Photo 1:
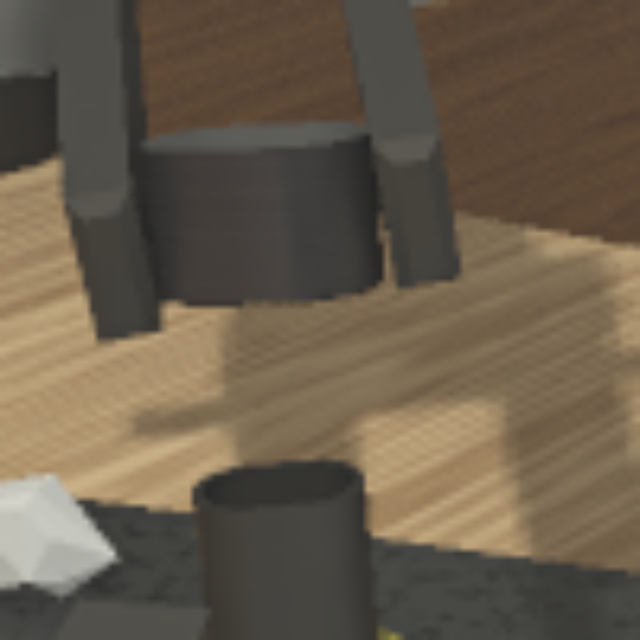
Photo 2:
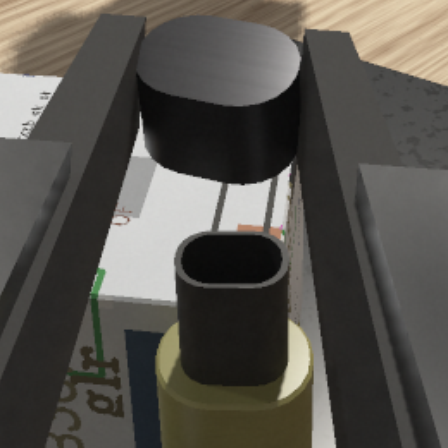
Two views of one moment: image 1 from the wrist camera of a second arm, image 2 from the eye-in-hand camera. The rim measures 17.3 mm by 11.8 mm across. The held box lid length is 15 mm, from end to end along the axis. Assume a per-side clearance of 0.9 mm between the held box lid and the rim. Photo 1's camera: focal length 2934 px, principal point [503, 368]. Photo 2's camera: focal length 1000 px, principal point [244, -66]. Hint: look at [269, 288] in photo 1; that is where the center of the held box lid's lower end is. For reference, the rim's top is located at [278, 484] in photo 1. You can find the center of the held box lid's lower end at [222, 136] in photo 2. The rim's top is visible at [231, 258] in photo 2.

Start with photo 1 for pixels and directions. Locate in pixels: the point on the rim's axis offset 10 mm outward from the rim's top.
[269, 391]
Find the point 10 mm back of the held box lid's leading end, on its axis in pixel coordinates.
[261, 186]
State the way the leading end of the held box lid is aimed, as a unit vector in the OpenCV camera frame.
[0.06, 0.97, 0.21]
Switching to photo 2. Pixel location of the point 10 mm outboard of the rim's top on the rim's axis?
[230, 206]
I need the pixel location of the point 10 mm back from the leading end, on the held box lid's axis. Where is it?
[218, 84]
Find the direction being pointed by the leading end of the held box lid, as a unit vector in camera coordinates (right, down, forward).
[0.03, 0.83, 0.56]
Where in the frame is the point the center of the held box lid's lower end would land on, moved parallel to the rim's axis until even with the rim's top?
[225, 249]
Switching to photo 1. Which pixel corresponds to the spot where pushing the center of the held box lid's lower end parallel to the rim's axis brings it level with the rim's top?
[288, 490]
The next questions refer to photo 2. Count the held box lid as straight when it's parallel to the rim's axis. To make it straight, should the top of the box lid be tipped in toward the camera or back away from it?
It should be tipped 8 degrees back away from the camera.
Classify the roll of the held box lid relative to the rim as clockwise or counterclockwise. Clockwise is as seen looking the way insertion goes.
clockwise
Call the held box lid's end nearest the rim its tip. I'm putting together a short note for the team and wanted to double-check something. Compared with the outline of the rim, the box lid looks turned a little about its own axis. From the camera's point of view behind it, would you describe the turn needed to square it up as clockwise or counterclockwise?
Counterclockwise
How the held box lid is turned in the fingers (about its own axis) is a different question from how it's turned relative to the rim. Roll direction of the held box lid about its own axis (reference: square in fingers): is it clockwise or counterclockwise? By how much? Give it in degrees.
16° clockwise
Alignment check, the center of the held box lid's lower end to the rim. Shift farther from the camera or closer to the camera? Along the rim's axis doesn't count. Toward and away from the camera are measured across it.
closer
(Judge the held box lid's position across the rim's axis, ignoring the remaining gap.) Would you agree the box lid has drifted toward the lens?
No
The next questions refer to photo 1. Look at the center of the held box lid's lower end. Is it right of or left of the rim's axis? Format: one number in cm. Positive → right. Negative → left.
+0.1
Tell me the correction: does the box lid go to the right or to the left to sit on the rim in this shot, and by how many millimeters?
To the left, 1 millimeter
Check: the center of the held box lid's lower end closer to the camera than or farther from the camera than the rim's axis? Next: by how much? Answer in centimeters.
0.2 cm closer
